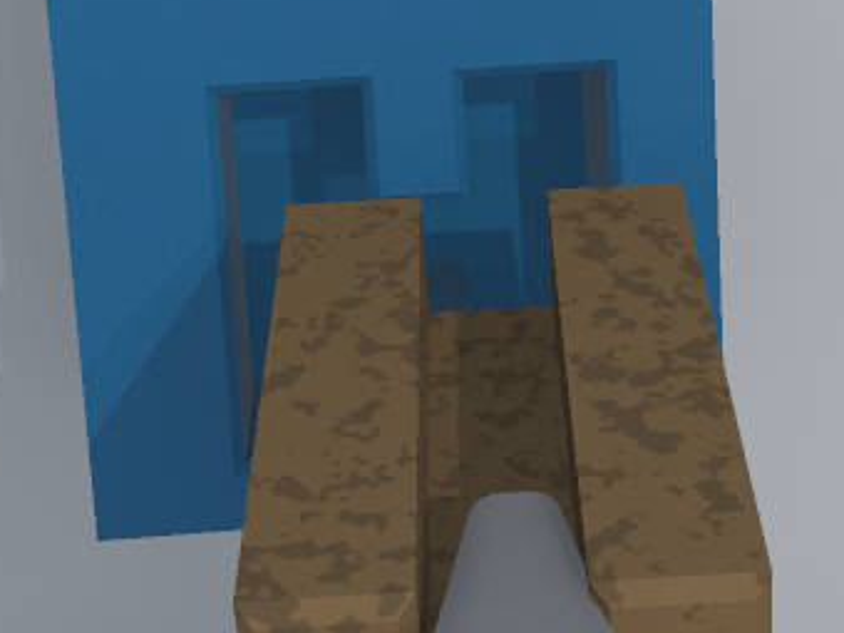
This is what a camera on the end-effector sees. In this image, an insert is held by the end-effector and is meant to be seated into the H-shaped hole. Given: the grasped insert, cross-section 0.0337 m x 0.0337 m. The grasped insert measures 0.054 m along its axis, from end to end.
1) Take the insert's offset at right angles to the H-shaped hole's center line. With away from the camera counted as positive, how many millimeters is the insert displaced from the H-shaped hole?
6 mm
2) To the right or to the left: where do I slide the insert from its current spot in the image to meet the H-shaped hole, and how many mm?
To the left, 5 mm
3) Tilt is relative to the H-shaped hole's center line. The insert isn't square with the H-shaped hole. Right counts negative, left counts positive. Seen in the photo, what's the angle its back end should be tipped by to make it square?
-5°
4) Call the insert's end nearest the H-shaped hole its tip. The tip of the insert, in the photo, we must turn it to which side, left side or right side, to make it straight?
left
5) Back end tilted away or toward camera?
away
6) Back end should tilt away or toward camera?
toward
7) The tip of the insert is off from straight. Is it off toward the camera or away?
toward
